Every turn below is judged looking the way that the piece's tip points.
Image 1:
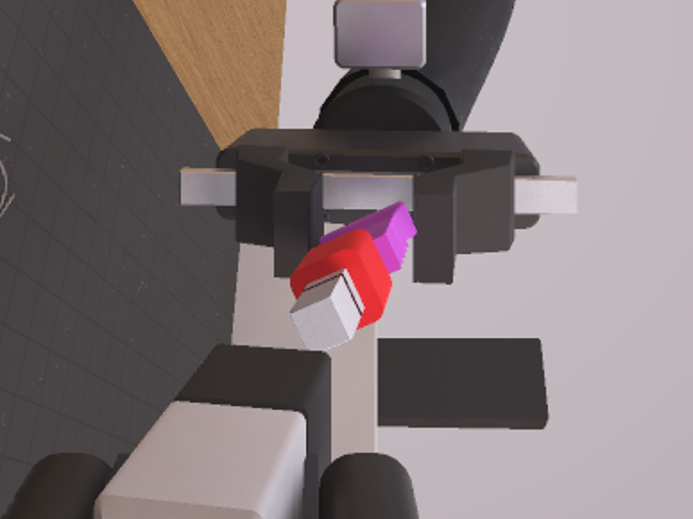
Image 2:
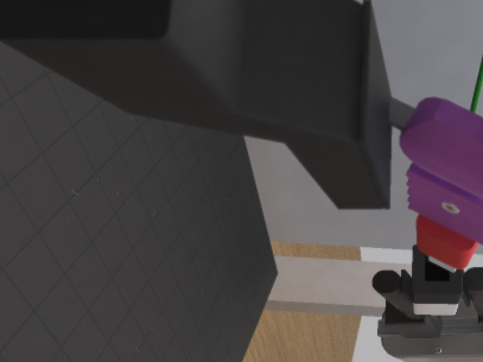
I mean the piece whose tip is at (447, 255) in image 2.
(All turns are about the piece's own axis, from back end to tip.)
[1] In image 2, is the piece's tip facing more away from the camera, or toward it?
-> Away

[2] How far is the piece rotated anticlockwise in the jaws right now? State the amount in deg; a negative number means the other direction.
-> -26
